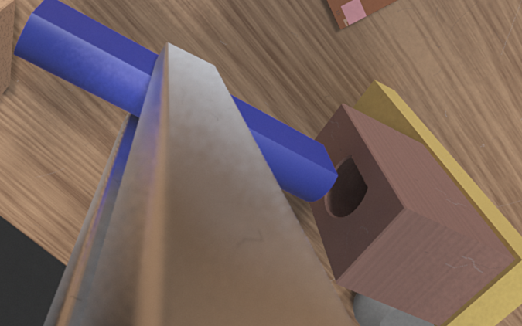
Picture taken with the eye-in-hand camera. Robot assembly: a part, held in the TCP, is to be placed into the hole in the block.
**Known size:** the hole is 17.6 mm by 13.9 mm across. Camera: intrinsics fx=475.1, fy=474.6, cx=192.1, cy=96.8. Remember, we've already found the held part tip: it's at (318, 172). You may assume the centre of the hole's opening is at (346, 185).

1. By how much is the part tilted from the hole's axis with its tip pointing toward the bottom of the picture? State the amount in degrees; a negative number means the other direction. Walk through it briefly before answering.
Tip at (318, 172)
50 mm back along its center line: (155, 86)
If it were straight, that would be at (150, 93)
The difference has a component of 8.5 px toward the top of the picture
At about 4.1 px/mm, that's 8.5 / 4.1 = 2.1 mm
Its rear end leans asin(2.1 / 50) = 2° that way, so its tip points toward the bottom of the picture
Answer: 2
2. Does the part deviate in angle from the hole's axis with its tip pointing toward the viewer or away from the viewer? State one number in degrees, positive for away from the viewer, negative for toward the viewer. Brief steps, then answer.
Tip at (318, 172)
50 mm back along its center line: (155, 86)
If it were straight, that would be at (150, 93)
The difference has a component of 1.1 px toward the viewer
At about 0.54 px/mm, that's 1.1 / 0.54 = 2.0 mm
Its rear end leans asin(2.0 / 50) = 2° that way, so its tip points away from the viewer
Answer: 2
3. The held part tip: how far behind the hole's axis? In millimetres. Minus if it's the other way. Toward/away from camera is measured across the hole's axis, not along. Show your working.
Tip at (318, 172), hole at (346, 185)
Gap along the axis ≈ 8.1 mm
Pushed straight in, it lands at (343, 183)
Its miss has a component of 2.9 px away from the viewer
Scale that way ≈ 2.12 px/mm
Offset = 2.9 / 2.12 = 1.4 mm
Answer: 1.4
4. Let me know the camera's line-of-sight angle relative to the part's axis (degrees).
58
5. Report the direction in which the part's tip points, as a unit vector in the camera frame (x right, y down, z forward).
[0.85, 0.45, 0.25]
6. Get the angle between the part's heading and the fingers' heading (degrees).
89
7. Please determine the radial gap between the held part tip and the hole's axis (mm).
1.4
